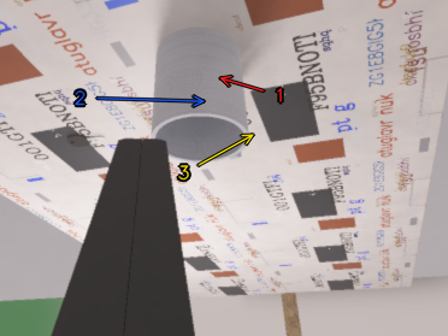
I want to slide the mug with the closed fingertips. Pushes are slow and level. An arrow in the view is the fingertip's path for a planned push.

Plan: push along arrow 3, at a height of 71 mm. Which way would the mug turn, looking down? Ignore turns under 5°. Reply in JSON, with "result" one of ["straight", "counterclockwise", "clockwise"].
{"result": "counterclockwise"}
